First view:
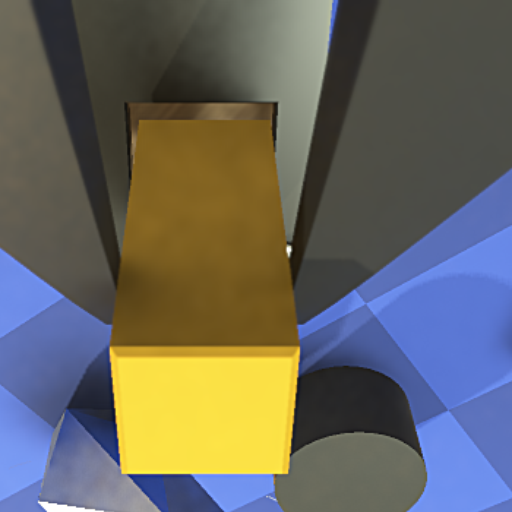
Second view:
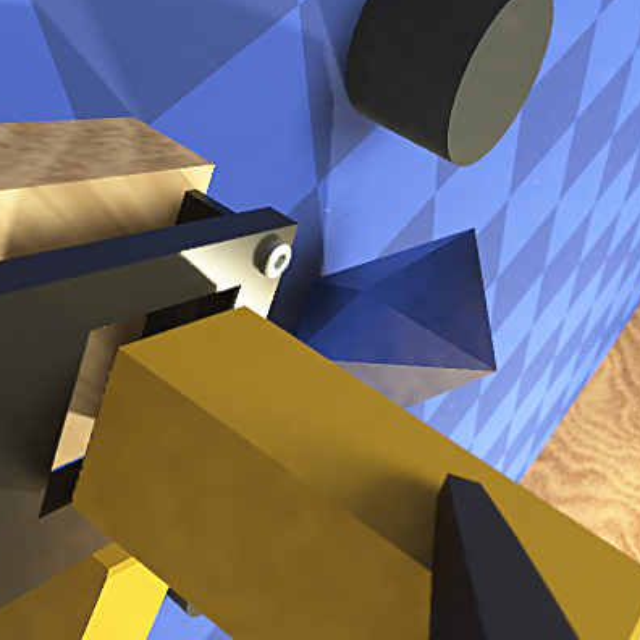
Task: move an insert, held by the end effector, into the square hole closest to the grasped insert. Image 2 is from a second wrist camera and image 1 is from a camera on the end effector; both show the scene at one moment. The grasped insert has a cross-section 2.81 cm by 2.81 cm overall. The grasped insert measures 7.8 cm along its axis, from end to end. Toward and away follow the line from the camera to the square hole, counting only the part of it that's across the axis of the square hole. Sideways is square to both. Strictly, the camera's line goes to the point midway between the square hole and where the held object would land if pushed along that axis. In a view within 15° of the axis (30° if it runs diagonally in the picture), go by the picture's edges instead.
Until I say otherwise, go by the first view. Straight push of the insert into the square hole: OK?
Yes. It's lined up and straight, so guide it straight in.
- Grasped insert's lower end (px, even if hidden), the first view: (204, 175)
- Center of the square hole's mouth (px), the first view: (201, 170)
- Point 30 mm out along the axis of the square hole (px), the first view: (201, 244)
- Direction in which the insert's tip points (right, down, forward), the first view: [0.00, -0.65, 0.76]
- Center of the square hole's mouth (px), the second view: (146, 394)
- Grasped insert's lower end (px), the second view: (156, 396)
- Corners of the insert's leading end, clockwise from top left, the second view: (116, 348), (232, 308), (189, 435), (73, 492)
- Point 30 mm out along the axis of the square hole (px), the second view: (294, 502)
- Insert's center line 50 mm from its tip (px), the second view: (418, 587)
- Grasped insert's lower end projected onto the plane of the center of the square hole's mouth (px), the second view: (148, 390)
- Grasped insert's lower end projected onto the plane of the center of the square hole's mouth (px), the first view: (204, 171)
